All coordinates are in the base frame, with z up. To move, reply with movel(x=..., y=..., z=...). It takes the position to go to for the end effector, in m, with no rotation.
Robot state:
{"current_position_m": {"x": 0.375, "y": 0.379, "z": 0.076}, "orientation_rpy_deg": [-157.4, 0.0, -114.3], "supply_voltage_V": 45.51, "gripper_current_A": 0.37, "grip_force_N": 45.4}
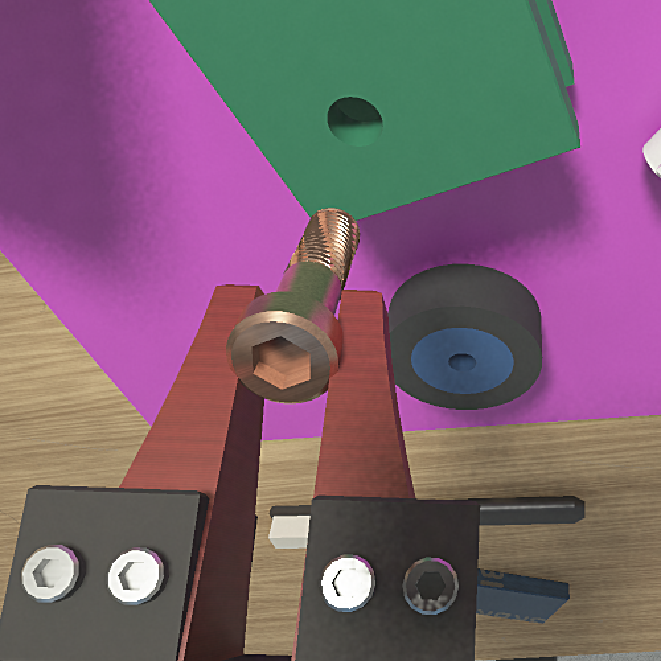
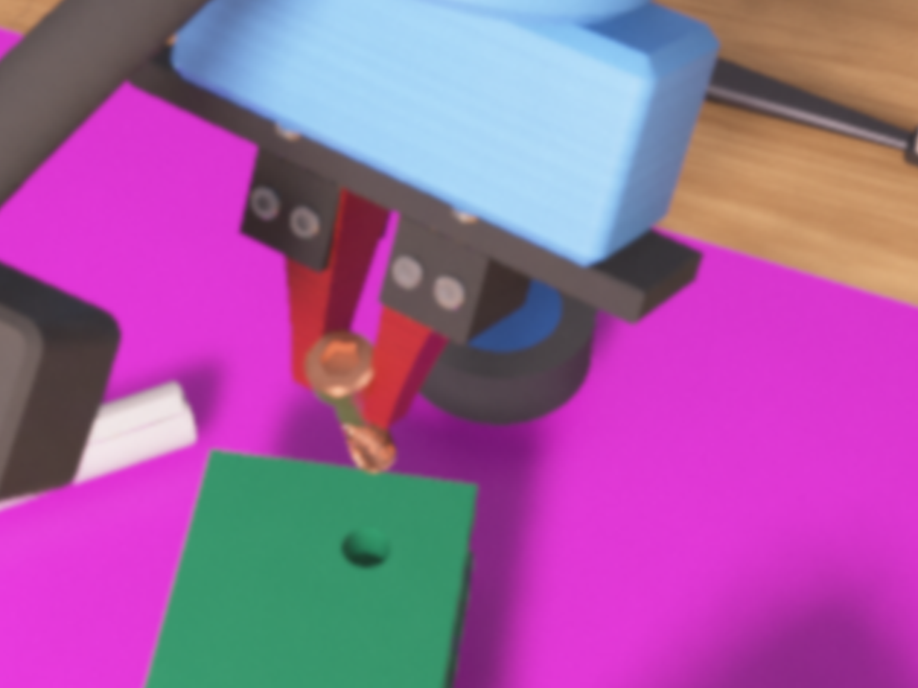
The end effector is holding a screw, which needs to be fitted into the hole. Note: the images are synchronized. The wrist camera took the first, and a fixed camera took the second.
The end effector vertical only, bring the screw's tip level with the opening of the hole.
movel(x=0.375, y=0.379, z=0.051)
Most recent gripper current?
0.37 A
